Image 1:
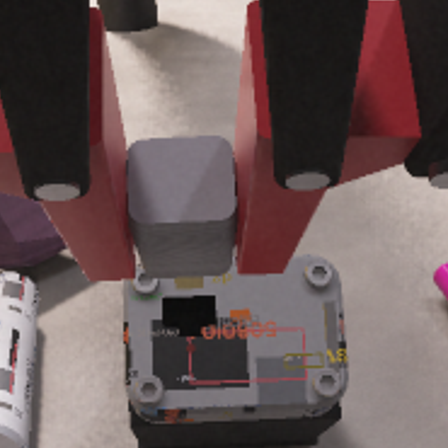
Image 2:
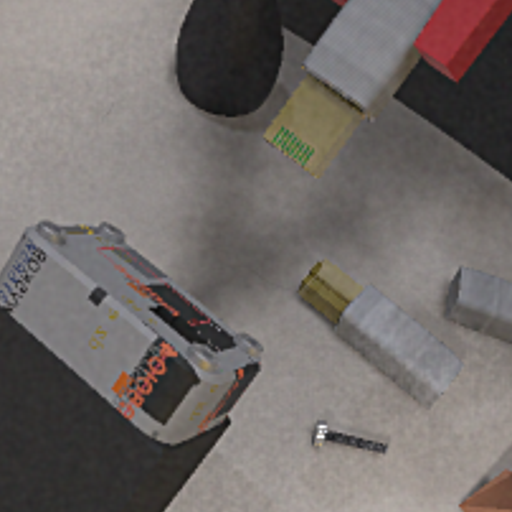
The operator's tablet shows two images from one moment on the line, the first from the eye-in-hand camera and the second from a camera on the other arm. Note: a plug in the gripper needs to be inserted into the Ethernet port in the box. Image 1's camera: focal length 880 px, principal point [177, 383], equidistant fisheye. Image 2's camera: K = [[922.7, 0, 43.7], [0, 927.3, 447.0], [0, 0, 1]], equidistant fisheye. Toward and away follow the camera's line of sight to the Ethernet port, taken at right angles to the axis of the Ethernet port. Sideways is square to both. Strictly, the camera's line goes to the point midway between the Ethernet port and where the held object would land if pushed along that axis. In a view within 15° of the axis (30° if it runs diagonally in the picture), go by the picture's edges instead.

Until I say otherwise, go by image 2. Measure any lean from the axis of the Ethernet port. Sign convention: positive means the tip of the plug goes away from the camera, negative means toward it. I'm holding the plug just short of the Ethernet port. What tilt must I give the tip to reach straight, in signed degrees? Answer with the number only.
5
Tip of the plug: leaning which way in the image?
Left
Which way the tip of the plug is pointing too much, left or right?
It points too much to the left.
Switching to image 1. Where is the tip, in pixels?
[188, 260]
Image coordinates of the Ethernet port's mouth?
[189, 311]
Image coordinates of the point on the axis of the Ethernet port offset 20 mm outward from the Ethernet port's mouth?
[188, 287]
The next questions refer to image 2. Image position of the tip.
[290, 158]
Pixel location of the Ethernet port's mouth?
[178, 325]
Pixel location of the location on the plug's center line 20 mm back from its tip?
[352, 73]
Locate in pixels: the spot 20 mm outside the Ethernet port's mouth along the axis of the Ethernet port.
[234, 243]
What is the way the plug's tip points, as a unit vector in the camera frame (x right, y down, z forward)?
[-0.54, 0.74, 0.40]
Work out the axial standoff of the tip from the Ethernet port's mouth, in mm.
39.4
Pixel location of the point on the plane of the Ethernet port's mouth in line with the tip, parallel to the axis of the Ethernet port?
[177, 325]
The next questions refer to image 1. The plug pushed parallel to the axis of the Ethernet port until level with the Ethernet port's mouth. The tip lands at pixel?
[190, 312]
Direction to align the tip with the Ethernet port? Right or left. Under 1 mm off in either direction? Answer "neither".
neither
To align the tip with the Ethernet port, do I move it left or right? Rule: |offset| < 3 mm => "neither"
neither
